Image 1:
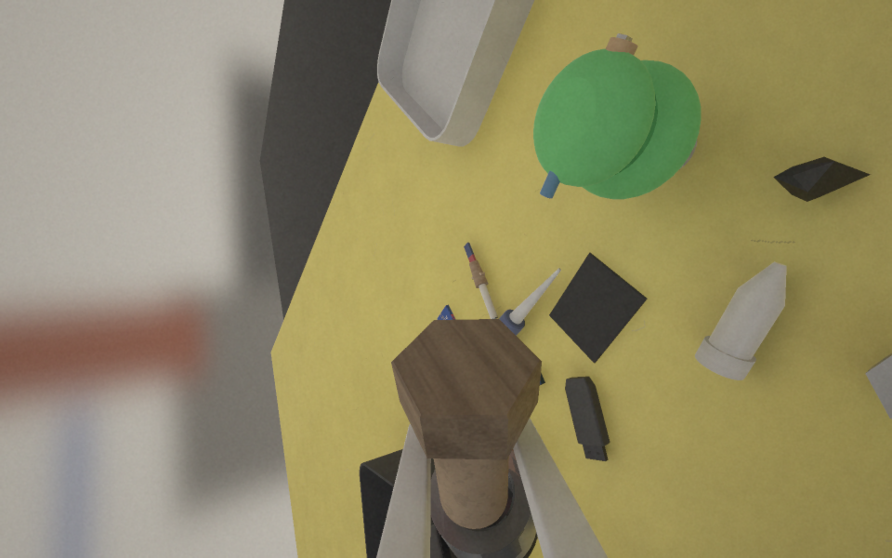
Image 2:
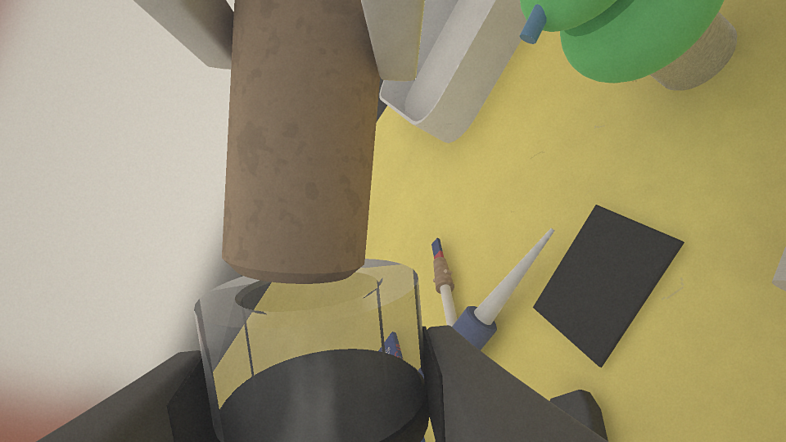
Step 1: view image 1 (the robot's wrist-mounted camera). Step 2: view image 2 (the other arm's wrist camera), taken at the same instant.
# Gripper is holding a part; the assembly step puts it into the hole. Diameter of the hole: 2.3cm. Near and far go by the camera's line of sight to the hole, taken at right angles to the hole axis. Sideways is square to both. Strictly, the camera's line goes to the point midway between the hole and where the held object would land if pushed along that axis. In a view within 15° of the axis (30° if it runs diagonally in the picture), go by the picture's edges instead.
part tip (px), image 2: [294, 269]

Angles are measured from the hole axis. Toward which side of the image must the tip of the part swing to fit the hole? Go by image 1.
Right

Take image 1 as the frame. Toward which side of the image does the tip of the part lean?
Left
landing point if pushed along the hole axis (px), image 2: [297, 290]
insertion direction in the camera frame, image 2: [0.08, 0.98, 0.16]

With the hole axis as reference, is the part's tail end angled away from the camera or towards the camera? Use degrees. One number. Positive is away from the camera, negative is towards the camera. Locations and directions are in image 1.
1

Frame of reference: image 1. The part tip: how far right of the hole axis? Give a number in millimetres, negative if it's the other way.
-2.2

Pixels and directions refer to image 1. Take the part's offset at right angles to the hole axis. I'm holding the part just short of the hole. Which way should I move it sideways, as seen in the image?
Right.
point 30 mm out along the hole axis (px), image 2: [289, 104]
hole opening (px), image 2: [311, 285]
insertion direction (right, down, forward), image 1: [0.23, 0.76, 0.61]

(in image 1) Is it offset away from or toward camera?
Toward

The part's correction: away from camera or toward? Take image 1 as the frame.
Away from the camera.
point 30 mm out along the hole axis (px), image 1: [461, 448]
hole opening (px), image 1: [479, 490]
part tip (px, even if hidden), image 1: [473, 494]
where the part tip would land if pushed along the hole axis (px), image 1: [475, 498]
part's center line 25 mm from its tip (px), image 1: [470, 451]
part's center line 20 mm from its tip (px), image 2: [303, 147]
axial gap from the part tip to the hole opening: 3.5 mm
